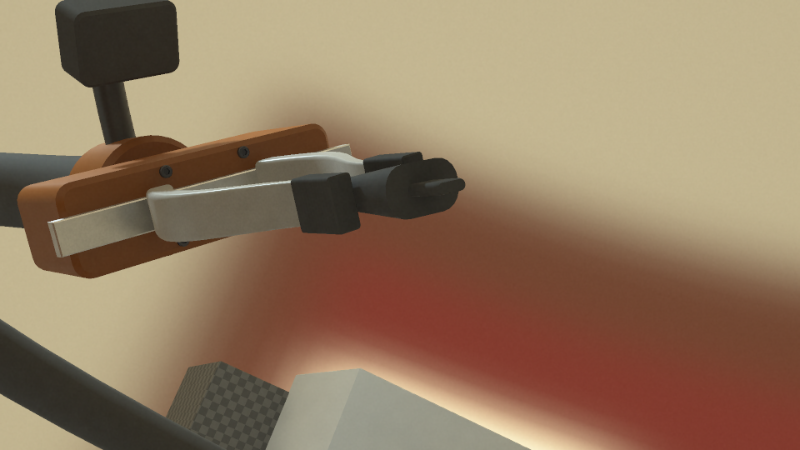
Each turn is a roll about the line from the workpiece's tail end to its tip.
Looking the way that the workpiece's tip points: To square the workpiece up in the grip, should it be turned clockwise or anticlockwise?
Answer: Clockwise

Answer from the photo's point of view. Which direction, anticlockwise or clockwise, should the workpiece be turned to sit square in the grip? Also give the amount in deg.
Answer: Anticlockwise, 4 deg
